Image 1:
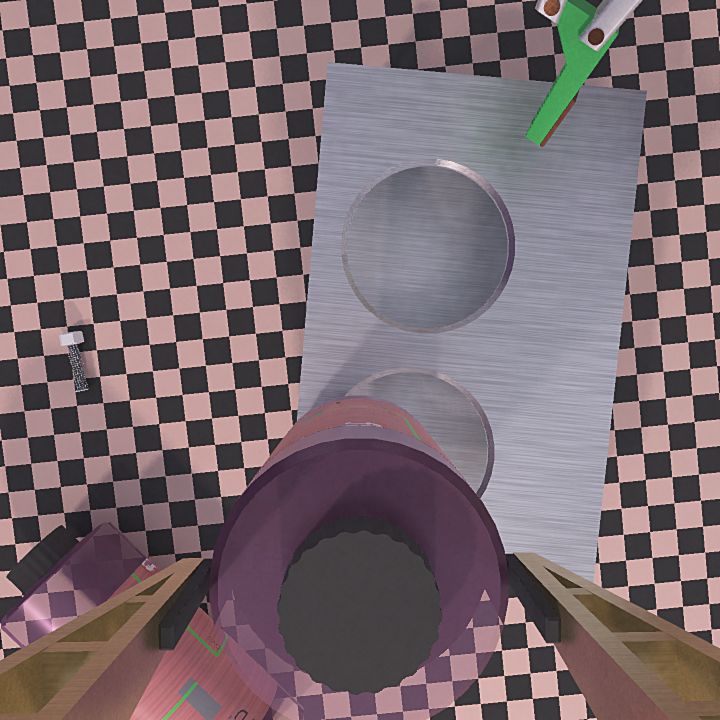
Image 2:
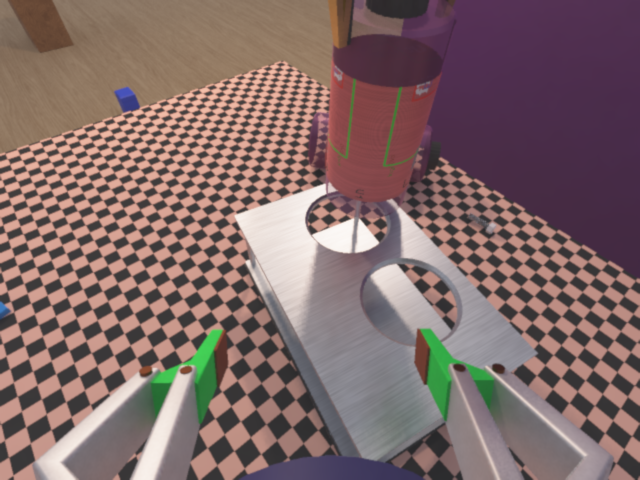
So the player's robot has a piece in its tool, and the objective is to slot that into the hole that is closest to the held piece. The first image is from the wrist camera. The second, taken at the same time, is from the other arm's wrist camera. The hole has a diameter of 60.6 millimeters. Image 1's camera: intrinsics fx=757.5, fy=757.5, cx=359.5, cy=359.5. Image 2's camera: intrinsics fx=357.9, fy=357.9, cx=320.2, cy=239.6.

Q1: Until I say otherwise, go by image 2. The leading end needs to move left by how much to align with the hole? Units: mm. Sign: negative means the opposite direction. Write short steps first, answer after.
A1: Leading end at [364, 190], hole at [347, 219]
Gap along the axis ≈ 14.8 mm
Pushed straight in, it lands at [362, 204]
Its miss has a component of 12.8 px right
Scale that way ≈ 1.3 px/mm
Offset = 12.8 / 1.3 = 9.8 mm
Answer: 9.8
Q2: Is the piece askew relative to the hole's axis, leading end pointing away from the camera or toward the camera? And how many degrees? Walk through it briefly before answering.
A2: Leading end at [364, 190]
50 mm back along its center line: [374, 134]
If it were straight, that would be at [373, 133]
The difference has a component of 1.4 px toward the camera
At about 0.89 px/mm, that's 1.4 / 0.89 = 1.6 mm
Its tail end leans asin(1.6 / 50) = 2° that way, so its leading end points away from the camera
Answer: 2° away
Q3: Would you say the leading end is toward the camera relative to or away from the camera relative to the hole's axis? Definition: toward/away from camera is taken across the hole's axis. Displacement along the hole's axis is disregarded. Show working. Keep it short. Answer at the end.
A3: Leading end at [364, 190], hole at [347, 219]
Gap along the axis ≈ 14.8 mm
Pushed straight in, it lands at [362, 204]
Its miss has a component of 16.2 px away from the camera
Scale that way ≈ 0.93 px/mm
Offset = 16.2 / 0.93 = 17.4 mm
Answer: away
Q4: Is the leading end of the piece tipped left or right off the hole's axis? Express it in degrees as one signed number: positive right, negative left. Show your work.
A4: Leading end at [364, 190]
50 mm back along its center line: [374, 134]
If it were straight, that would be at [373, 133]
The difference has a component of 1.0 px right
At about 1.56 px/mm, that's 1.0 / 1.56 = 0.6 mm
Its tail end leans asin(0.6 / 50) = 1° that way, so its leading end points left
Answer: -1
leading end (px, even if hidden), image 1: [357, 477]
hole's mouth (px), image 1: [408, 452]
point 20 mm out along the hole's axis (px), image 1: [412, 462]
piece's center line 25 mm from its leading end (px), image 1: [357, 491]
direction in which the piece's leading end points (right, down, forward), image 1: [-0.01, -0.02, 1.00]
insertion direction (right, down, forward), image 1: [0.01, -0.06, 1.00]
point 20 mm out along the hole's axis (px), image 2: [349, 200]
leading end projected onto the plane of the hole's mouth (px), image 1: [357, 469]
